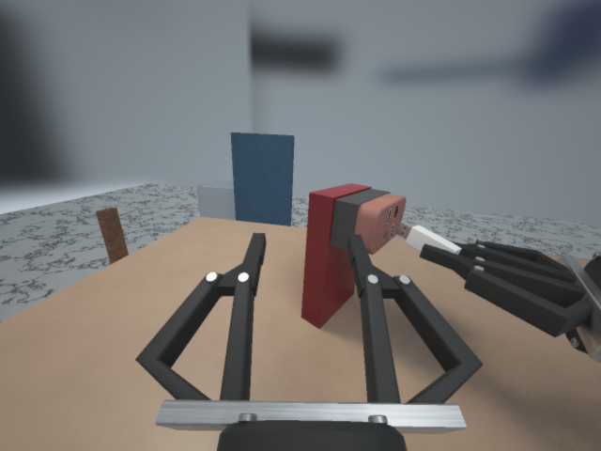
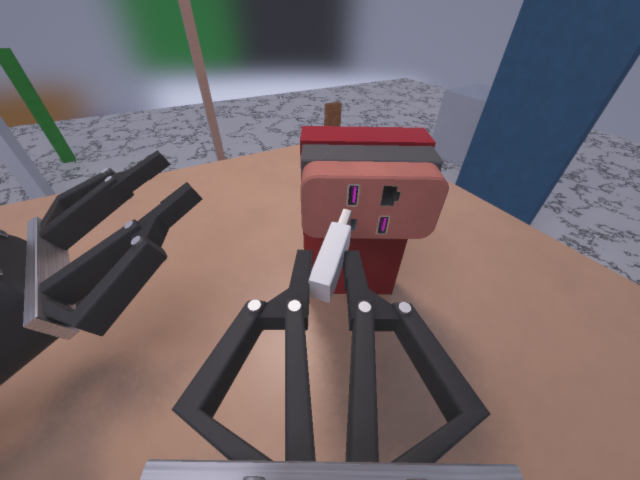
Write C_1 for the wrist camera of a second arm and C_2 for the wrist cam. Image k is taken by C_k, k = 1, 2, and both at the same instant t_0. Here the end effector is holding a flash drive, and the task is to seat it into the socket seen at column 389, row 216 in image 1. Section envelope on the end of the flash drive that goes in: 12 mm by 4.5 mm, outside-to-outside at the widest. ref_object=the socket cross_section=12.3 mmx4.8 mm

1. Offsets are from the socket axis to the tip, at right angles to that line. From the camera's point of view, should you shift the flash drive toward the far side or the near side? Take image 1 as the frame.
The far side
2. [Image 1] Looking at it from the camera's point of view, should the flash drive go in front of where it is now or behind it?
behind
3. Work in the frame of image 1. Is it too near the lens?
Yes
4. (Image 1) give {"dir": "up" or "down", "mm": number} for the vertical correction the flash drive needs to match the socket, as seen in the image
{"dir": "up", "mm": 7}
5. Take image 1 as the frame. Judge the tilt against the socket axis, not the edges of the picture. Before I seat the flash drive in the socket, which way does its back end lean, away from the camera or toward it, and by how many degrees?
Toward the camera, by 14 degrees.
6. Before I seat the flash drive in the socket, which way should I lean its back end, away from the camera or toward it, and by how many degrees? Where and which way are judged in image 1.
Away from the camera, by 14 degrees.
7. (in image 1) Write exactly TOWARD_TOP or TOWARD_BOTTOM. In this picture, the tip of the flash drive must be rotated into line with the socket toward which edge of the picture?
TOWARD_BOTTOM
